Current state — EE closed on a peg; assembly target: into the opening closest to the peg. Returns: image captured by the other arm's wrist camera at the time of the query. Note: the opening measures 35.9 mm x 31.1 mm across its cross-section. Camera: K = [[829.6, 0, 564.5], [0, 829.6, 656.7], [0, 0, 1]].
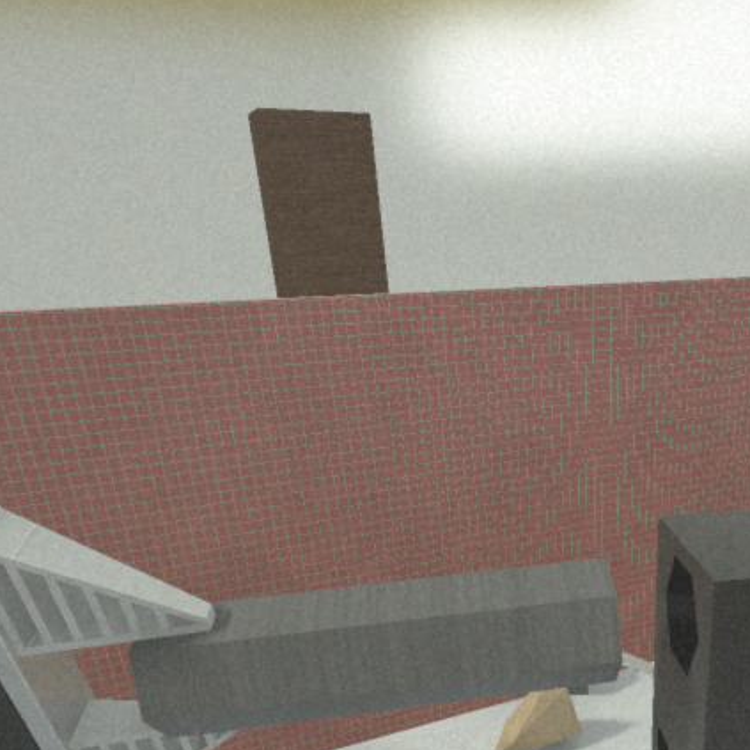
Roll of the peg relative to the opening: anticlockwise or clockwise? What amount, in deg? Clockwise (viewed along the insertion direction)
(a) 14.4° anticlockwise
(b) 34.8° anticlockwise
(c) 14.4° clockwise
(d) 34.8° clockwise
c

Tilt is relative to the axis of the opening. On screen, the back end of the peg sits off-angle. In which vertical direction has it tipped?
Down
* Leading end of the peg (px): (610, 620)
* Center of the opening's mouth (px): (680, 615)
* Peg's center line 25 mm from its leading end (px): (522, 631)
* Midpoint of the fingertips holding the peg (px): (228, 668)
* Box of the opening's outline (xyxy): [666, 557, 697, 673]
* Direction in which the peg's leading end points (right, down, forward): [0.99, -0.12, 0.10]
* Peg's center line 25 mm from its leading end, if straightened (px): (522, 627)
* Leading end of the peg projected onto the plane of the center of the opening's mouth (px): (683, 614)
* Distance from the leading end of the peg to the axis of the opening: 0.32 cm
